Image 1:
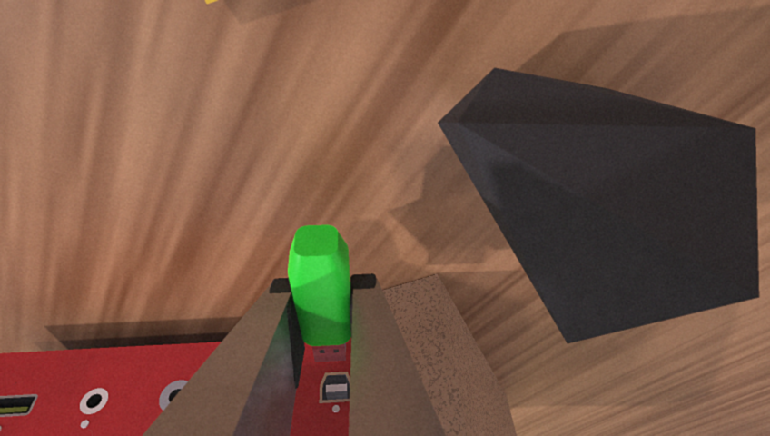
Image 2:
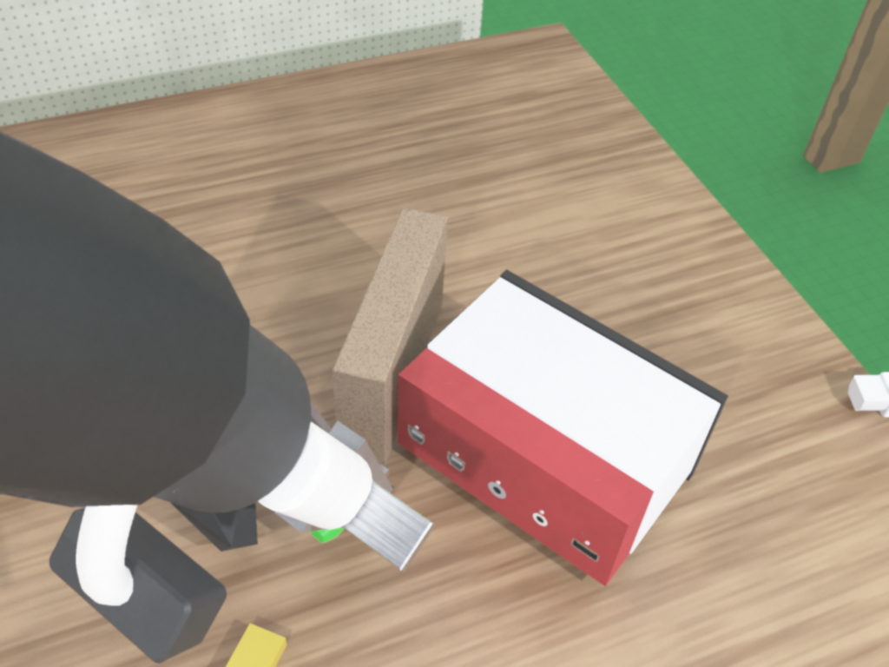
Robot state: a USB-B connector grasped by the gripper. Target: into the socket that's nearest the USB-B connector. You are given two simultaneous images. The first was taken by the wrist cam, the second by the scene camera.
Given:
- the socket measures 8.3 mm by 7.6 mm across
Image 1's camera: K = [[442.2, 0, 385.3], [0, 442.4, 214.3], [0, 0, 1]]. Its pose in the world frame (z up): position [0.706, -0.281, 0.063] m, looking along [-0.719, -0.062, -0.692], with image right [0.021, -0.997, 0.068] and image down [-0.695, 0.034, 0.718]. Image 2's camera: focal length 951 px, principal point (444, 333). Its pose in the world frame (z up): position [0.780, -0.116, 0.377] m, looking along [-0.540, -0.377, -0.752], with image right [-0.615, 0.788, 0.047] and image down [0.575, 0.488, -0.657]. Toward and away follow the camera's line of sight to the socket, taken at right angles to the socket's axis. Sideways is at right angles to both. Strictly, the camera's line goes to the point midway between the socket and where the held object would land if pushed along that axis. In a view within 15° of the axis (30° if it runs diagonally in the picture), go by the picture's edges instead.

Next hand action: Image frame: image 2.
It's lined up and straight, so push it straight in.

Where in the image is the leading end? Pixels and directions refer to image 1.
(330, 348)

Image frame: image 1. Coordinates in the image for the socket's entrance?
(336, 386)

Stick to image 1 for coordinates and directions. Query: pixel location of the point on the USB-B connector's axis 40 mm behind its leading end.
(317, 253)

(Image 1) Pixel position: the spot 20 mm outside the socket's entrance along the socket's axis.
(331, 356)

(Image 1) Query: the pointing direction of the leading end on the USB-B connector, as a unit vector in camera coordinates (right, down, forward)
[-0.02, 0.69, 0.72]

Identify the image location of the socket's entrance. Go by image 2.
(416, 435)

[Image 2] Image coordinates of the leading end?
(382, 468)

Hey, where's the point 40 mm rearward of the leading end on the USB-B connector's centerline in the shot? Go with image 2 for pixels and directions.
(322, 528)

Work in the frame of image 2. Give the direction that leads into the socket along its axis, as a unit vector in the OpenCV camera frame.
[0.61, -0.57, 0.54]

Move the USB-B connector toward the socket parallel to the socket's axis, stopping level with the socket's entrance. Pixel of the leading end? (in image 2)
(416, 435)

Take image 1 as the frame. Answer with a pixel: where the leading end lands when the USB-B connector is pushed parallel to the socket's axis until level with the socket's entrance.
(336, 386)
